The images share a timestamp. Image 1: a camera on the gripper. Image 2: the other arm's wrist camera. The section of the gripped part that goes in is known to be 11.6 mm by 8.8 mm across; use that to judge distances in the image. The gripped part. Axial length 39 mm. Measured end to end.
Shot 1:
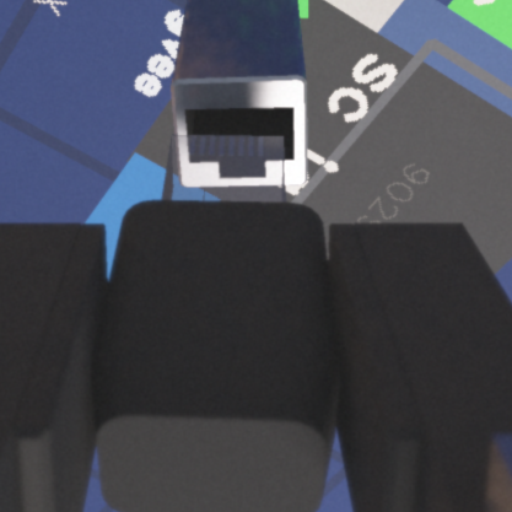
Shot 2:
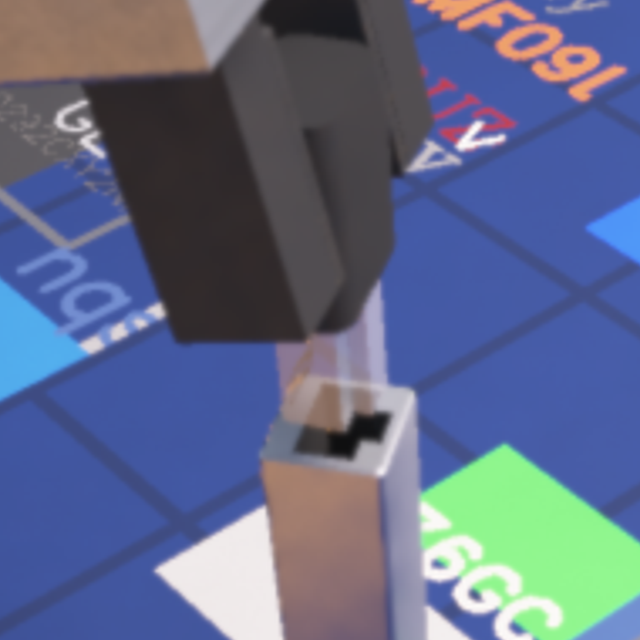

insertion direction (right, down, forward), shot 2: [0.01, 0.70, 0.72]
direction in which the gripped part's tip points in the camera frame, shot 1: [0.05, -0.47, 0.88]
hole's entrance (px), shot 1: (240, 135)
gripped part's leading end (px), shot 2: (331, 393)
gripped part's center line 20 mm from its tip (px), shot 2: (317, 240)
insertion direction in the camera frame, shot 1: [0.05, -0.47, 0.88]
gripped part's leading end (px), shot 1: (227, 161)
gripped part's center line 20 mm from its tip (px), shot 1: (220, 288)
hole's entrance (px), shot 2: (337, 421)
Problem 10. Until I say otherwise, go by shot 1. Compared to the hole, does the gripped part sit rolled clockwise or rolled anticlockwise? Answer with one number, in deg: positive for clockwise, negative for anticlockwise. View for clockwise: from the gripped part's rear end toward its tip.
2.8
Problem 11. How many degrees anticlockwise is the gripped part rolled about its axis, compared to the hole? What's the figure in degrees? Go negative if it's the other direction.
-2.8
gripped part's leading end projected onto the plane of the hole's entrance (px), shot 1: (228, 136)
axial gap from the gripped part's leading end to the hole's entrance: 5.1 mm
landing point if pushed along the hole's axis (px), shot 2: (334, 429)
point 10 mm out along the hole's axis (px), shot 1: (239, 187)
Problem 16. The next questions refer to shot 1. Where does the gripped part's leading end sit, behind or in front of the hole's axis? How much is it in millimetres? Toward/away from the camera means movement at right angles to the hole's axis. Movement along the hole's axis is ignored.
behind, 0.1 mm
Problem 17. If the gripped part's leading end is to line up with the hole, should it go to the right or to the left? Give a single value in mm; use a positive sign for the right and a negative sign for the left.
1.3
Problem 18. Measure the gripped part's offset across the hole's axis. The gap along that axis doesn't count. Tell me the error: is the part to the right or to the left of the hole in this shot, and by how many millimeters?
To the left, 1.3 millimeters
